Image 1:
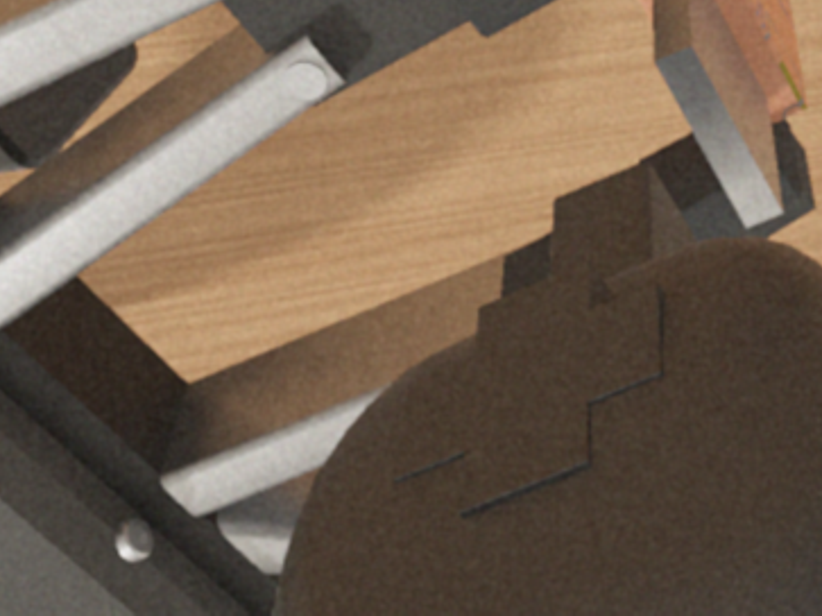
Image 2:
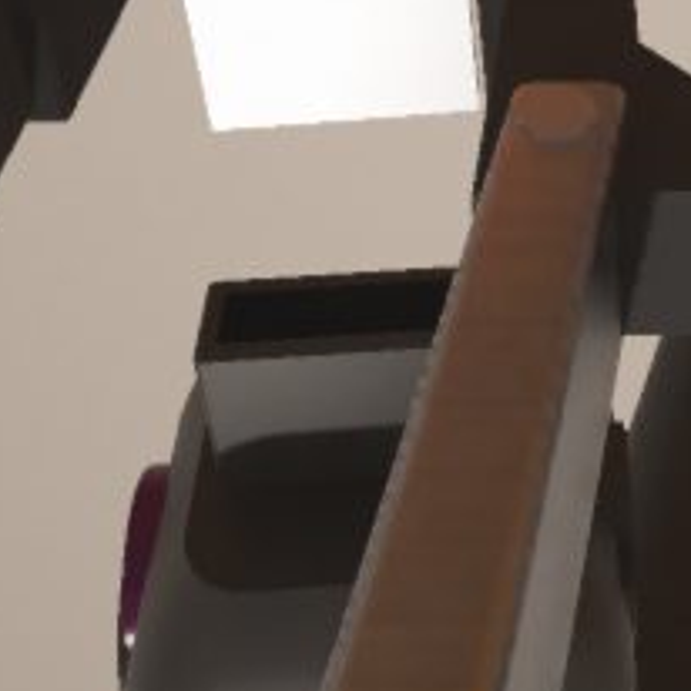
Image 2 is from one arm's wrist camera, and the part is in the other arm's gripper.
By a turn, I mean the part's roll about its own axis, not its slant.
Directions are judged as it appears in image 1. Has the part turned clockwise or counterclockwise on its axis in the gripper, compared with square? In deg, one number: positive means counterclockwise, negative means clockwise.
23
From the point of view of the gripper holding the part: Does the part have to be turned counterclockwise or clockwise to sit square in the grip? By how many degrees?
Clockwise, 23°
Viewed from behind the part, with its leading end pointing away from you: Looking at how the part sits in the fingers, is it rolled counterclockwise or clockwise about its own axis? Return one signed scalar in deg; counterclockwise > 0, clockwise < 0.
23
